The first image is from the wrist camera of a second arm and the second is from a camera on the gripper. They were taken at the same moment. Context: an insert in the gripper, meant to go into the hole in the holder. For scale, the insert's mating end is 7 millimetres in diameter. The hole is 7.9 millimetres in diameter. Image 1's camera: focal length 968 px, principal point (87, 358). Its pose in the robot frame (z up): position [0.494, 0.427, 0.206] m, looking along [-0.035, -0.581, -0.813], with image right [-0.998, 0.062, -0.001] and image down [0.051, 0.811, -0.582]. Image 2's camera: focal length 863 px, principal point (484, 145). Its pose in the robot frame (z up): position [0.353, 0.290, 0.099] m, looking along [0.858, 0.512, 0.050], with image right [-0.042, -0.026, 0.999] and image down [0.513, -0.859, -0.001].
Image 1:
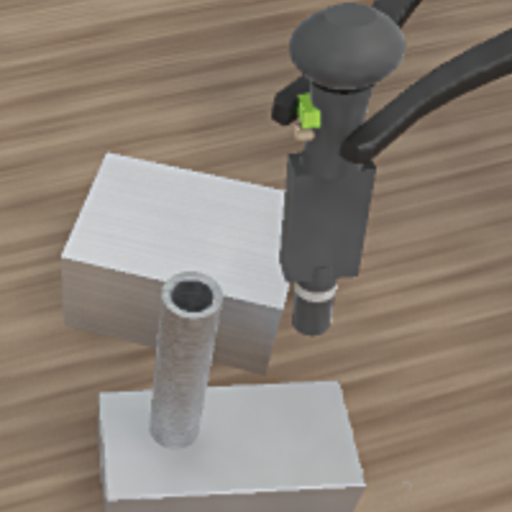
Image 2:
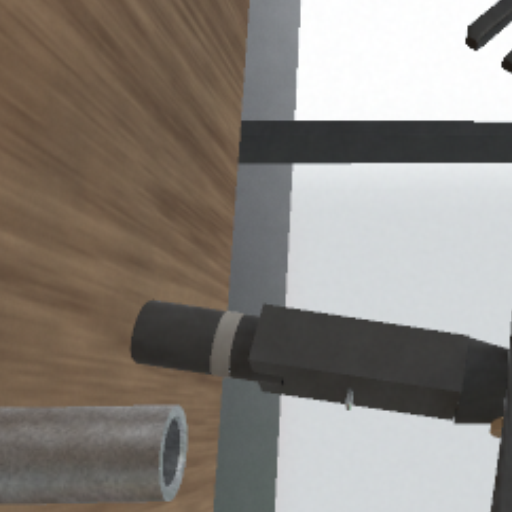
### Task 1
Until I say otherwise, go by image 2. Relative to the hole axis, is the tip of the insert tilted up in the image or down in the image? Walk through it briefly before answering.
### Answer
Tip at (142, 331)
30 mm back along its center line: (412, 372)
If it were straight, that would be at (416, 327)
The difference has a component of 44.1 px down in the image
At about 9.22 px/mm, that's 44.1 / 9.22 = 4.8 mm
Its back end leans asin(4.8 / 30) = 9° that way, so its tip points up in the image
Answer: up
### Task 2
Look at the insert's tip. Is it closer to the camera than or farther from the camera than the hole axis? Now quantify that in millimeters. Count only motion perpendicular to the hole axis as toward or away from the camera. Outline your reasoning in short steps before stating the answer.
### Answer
Image 2: tip at (142, 331), hole at (174, 452)
Image 1: tip at (310, 323), hole at (192, 294)
Let g be the gap along the axis, d the offset away from image 2's camera, and s the offset downward in image 2
s ≈ -13.7 mm
In image 2 it looks -4.4 mm out along the axis: 0.96 g + 0.28 d + 0.02 s = -4.4
In image 1 it looks 22.0 mm across the axis (right is positive): -0.88 d - 0.47 s = 22.0
Solving: g = 0.9 mm, d = -17.7 mm
Answer: closer, 17.7 mm
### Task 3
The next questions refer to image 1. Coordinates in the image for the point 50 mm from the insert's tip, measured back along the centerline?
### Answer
(342, 76)
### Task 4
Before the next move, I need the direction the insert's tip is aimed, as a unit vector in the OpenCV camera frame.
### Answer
[0.07, 0.69, 0.72]
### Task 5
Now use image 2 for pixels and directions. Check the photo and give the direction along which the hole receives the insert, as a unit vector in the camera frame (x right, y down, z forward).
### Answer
[-1.00, 0.00, -0.05]
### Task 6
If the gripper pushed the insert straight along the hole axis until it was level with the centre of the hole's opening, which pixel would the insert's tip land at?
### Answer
(136, 331)
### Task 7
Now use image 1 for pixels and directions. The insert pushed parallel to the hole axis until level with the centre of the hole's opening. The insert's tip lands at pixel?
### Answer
(310, 325)
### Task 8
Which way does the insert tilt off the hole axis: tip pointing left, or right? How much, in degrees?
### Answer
right, 6 degrees
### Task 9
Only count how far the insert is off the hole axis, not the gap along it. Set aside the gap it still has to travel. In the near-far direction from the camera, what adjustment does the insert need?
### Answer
Move it farther from the camera.
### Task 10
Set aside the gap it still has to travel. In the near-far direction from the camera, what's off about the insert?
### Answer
It's too near the camera.
